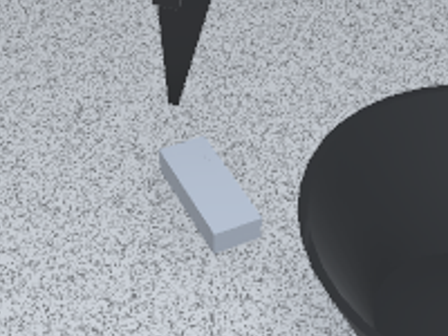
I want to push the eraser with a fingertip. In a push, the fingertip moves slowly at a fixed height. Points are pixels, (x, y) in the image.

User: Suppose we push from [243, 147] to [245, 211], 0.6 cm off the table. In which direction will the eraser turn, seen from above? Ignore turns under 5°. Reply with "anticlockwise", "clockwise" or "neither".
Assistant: clockwise
